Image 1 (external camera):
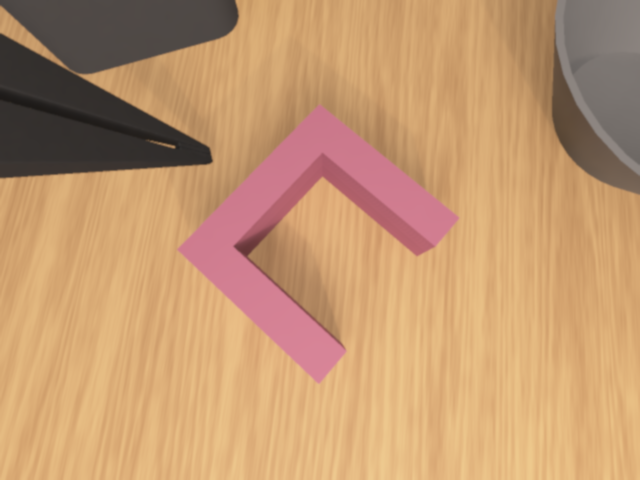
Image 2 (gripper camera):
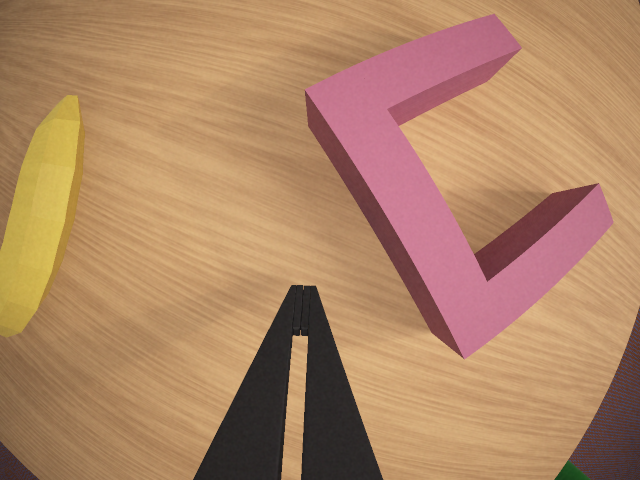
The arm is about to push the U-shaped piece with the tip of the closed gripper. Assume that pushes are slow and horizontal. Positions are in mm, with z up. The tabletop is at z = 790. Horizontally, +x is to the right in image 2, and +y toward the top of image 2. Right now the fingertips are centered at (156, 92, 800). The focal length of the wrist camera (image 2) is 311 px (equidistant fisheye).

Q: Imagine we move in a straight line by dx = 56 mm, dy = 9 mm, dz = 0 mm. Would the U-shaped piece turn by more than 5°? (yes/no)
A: yes
